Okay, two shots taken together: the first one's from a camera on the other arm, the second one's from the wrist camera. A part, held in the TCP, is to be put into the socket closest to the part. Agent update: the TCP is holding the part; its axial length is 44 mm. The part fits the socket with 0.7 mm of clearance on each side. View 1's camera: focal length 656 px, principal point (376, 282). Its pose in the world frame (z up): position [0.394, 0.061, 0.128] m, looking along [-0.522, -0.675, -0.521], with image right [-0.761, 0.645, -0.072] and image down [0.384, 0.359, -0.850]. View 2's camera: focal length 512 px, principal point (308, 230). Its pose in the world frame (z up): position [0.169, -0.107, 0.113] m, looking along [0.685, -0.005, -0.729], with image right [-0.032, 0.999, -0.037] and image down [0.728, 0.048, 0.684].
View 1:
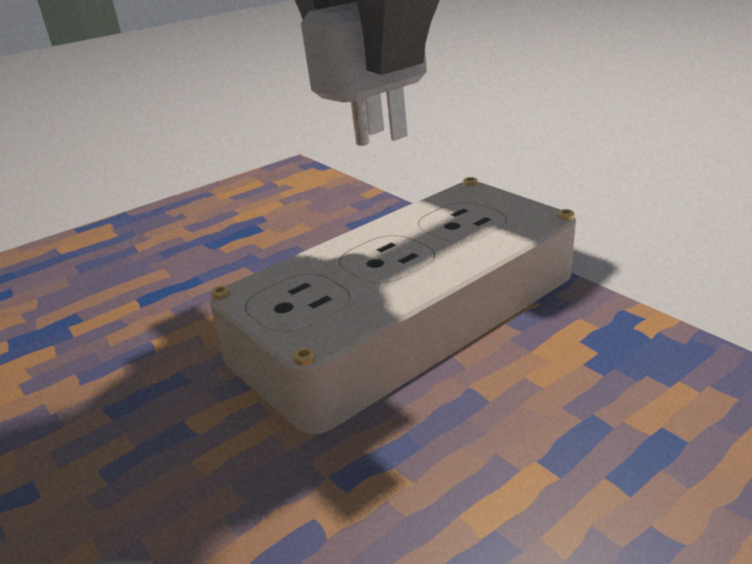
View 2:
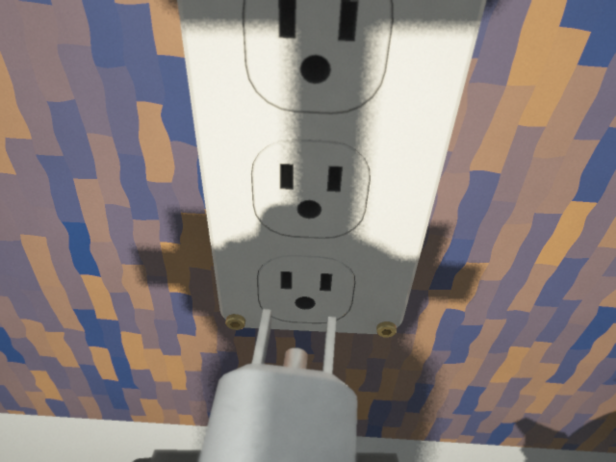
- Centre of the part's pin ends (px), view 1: (376, 139)
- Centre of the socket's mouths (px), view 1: (387, 257)
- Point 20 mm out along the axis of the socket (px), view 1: (383, 210)
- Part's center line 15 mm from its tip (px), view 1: (371, 95)
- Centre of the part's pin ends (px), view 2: (297, 336)
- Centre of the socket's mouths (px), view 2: (309, 193)
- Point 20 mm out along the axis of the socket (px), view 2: (307, 245)
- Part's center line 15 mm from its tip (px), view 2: (288, 404)
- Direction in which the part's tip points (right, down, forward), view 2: [0.10, -0.68, 0.73]
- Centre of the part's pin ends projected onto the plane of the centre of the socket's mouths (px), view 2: (306, 193)
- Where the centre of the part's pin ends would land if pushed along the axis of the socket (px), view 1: (385, 257)

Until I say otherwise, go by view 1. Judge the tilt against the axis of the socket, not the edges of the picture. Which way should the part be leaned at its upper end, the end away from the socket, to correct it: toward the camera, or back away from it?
Toward the camera

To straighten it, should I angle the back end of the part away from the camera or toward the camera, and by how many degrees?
Toward the camera, 3 degrees

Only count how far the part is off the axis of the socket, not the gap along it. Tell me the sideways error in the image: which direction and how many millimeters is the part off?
Left, 0.8 mm

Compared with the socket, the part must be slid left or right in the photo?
Right

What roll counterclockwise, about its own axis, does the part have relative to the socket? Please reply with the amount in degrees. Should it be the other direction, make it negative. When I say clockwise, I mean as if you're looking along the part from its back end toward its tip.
-1

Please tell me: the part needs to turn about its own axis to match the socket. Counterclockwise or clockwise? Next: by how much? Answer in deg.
Counterclockwise, 1°

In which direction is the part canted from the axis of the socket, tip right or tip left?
Right

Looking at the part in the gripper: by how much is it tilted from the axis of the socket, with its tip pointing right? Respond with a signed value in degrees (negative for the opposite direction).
2

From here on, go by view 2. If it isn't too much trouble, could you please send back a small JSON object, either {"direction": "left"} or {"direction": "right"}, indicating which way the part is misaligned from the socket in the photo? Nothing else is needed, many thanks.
{"direction": "left"}

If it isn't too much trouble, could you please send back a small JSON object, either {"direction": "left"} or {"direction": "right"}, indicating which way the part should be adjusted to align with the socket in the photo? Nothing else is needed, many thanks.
{"direction": "right"}
